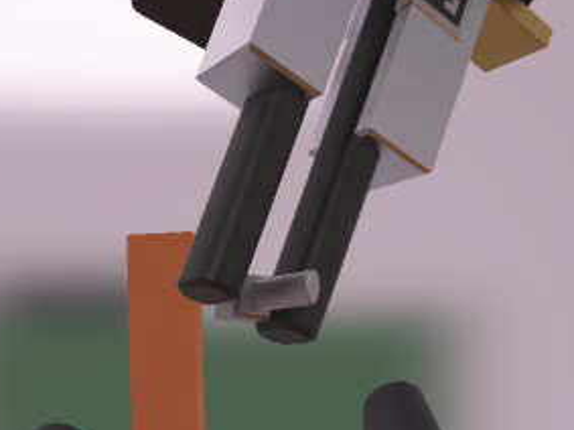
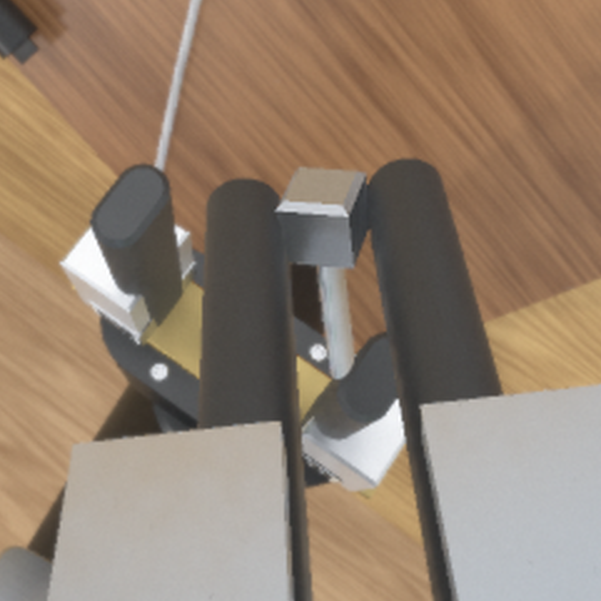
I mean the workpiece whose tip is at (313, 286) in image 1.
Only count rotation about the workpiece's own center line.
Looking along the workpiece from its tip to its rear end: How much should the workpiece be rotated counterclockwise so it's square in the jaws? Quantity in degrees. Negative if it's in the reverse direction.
-19
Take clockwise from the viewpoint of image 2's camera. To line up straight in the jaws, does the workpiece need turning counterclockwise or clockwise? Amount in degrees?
Counterclockwise, 19 degrees
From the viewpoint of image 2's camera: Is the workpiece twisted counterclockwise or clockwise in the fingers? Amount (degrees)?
Clockwise, 19 degrees
